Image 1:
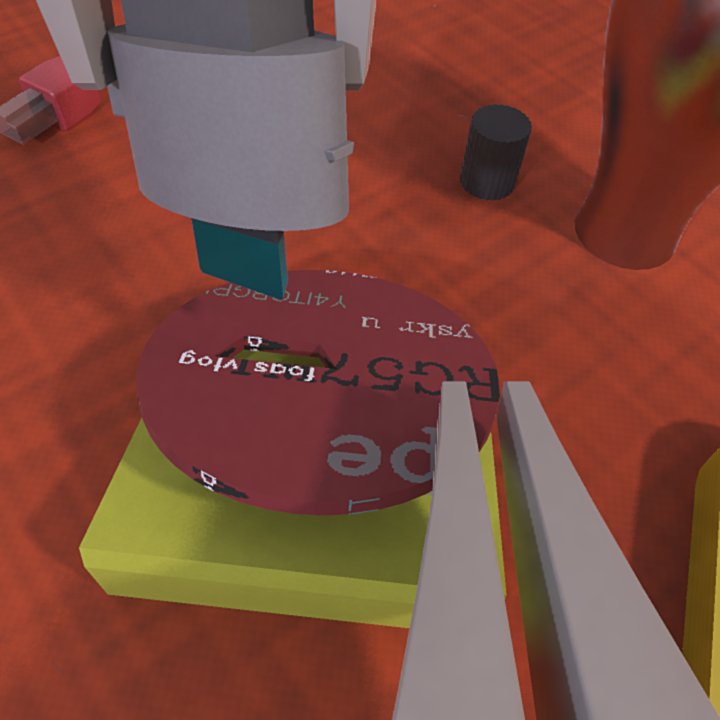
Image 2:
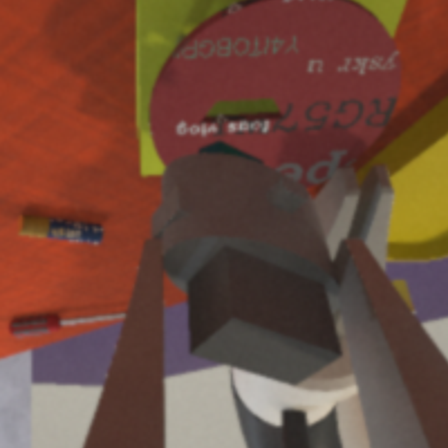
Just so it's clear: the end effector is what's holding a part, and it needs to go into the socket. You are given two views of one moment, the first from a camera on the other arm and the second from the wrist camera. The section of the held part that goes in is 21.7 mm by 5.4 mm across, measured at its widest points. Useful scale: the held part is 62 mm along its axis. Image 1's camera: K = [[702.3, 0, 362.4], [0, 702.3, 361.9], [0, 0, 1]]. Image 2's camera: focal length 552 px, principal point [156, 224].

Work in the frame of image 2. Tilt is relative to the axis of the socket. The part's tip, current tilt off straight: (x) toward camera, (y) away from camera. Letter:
y
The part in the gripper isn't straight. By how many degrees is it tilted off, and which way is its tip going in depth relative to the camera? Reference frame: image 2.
5°, tip away from the camera
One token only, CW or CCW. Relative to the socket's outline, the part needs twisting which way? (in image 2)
CCW
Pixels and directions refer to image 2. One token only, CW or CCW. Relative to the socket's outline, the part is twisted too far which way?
CW
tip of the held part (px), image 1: [249, 280]
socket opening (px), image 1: [278, 351]
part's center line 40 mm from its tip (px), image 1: [223, 64]
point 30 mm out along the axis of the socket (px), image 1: [278, 224]
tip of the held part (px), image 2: [235, 156]
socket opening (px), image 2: [243, 110]
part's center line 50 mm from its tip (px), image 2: [258, 304]
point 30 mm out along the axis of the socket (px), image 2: [265, 182]
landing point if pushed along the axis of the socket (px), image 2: [224, 115]
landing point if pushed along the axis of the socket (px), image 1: [251, 352]
